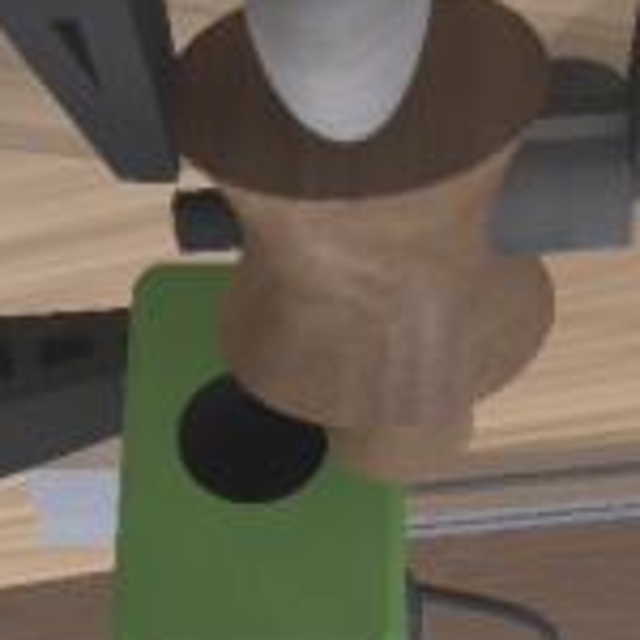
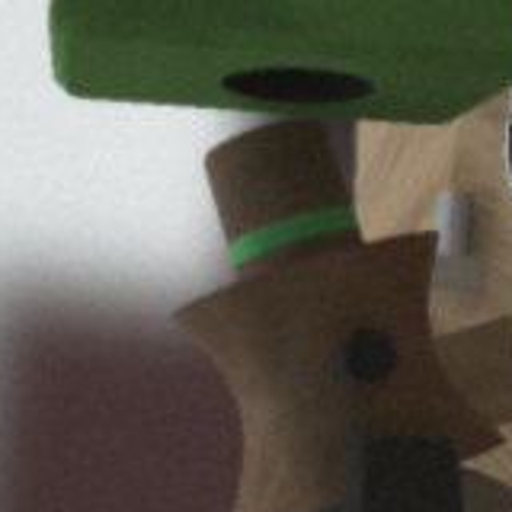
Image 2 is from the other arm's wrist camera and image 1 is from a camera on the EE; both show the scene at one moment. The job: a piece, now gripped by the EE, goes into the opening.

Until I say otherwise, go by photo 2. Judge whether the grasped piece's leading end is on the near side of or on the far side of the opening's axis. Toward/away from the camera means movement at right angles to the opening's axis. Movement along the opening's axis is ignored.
far side

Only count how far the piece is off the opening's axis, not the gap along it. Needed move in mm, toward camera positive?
12.3 mm

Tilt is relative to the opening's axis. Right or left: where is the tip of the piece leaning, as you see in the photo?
left

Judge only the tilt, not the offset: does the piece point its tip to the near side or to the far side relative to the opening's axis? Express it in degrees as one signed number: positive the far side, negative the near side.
4

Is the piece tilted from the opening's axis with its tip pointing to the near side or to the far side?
far side
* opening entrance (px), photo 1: (253,435)
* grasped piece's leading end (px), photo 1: (401,430)
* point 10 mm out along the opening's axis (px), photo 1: (245,378)
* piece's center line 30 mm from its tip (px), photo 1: (360,122)
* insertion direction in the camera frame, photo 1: [-0.07, 0.35, 0.93]
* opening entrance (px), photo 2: (298,86)
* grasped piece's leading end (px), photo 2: (264,141)
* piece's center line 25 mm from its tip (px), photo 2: (342,393)
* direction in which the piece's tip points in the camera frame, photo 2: [-0.30, -0.95, 0.13]
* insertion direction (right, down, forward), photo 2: [0.03, -1.00, 0.08]
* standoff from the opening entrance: 2.5 mm
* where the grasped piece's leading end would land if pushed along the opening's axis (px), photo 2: (265,115)
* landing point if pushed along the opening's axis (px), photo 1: (400,444)

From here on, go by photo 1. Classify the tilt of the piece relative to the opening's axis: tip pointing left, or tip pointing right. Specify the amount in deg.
right, 6°

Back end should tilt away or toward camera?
toward
